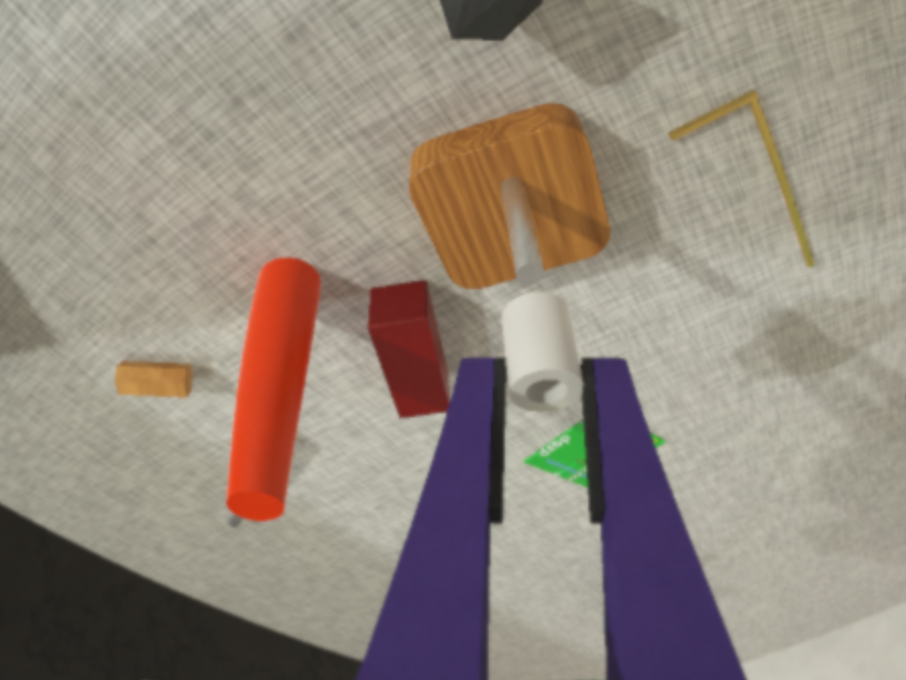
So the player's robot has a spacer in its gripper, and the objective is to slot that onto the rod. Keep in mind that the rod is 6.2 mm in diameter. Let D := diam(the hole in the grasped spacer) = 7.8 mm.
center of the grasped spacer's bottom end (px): (535, 314)
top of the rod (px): (530, 274)
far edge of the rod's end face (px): (532, 284)
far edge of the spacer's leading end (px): (540, 335)
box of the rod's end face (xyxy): [516, 263, 544, 285]
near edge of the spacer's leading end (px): (531, 291)
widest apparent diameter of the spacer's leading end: 69 px
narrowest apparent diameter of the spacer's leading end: 45 px
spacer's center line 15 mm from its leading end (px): (544, 375)
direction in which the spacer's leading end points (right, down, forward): [-0.09, -0.82, 0.57]
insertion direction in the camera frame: [-0.13, -0.77, 0.63]
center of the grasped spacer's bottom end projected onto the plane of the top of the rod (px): (527, 273)

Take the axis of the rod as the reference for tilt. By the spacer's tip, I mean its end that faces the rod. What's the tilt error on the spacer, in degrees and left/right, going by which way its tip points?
3° right

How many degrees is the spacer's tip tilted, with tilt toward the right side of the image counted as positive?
3°

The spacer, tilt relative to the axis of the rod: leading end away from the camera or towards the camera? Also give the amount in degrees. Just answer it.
towards, 4°

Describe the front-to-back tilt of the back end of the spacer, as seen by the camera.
Leaning away from the camera

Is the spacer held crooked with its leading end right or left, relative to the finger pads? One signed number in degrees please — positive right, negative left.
-5
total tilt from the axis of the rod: 5°
